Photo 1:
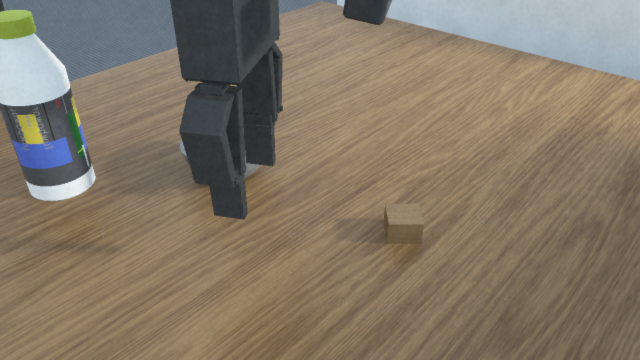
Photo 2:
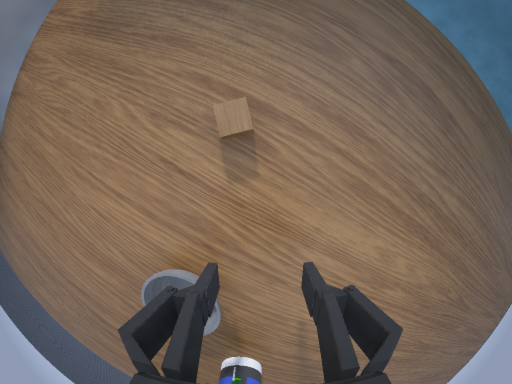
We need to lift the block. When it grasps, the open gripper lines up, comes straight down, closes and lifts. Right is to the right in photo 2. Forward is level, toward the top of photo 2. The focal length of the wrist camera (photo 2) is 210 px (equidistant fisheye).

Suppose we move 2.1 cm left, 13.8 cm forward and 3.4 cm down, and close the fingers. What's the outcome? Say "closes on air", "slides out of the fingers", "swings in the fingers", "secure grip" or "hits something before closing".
secure grip
